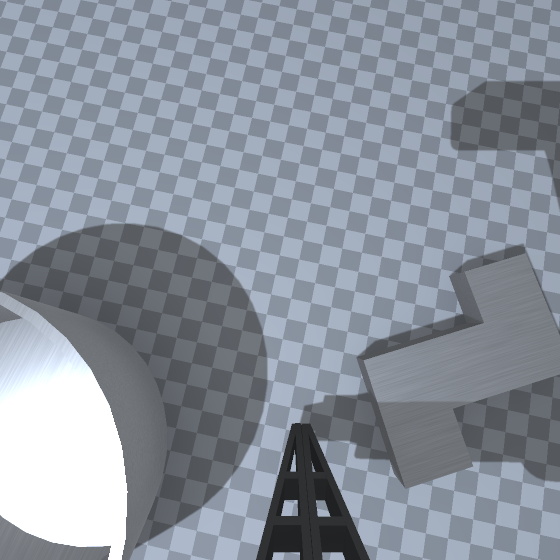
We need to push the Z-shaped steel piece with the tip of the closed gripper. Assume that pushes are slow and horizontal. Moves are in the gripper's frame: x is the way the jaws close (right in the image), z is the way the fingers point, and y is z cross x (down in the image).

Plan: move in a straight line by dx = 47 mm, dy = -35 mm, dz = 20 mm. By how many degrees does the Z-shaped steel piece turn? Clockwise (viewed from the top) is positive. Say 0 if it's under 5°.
17

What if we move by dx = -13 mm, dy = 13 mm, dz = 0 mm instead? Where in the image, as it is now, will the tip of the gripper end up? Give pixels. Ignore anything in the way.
(270, 452)

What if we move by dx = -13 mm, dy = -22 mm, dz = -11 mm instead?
(271, 409)
